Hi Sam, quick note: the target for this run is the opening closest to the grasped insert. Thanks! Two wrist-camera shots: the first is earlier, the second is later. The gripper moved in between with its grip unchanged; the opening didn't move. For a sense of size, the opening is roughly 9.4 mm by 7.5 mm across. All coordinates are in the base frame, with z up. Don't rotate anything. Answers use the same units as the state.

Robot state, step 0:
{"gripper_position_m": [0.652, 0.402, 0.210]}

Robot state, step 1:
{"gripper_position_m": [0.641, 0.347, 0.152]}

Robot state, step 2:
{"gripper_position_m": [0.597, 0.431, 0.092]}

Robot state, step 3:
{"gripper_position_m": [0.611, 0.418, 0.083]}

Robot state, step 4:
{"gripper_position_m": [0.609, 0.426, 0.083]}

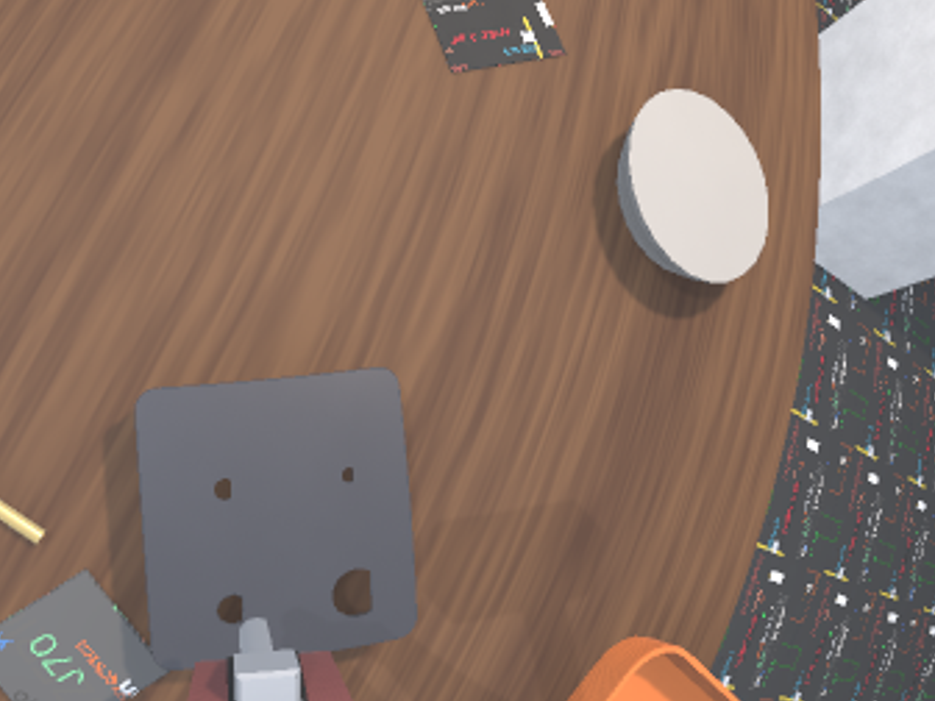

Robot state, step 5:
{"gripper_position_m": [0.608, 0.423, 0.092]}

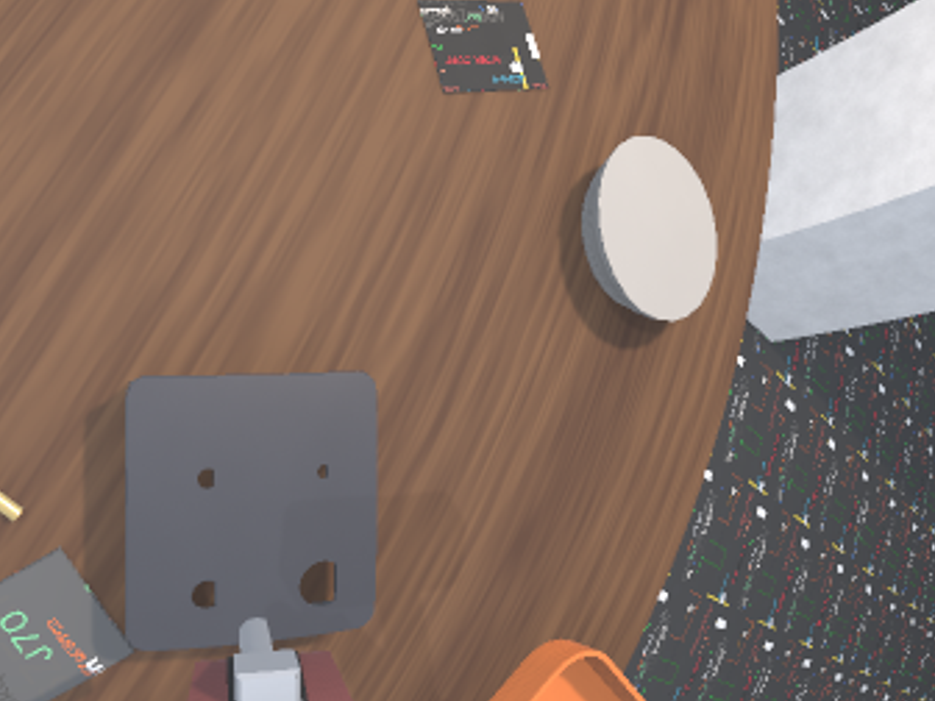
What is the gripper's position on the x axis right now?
0.608 m
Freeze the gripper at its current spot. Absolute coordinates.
[0.608, 0.423, 0.092]
